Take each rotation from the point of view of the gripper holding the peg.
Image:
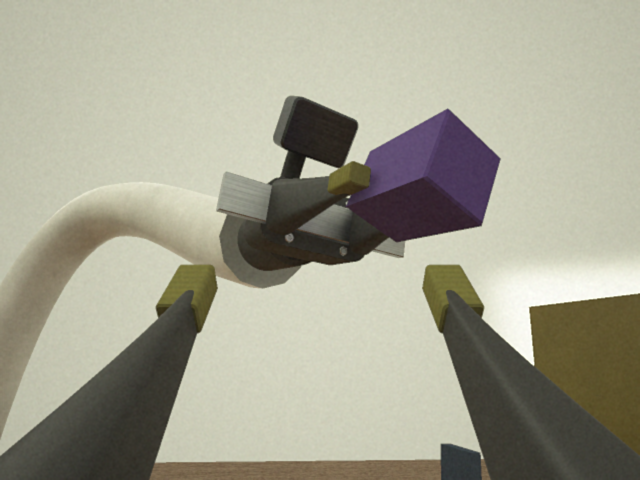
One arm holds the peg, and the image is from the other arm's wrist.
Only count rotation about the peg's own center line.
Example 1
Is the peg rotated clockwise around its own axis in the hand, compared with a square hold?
no
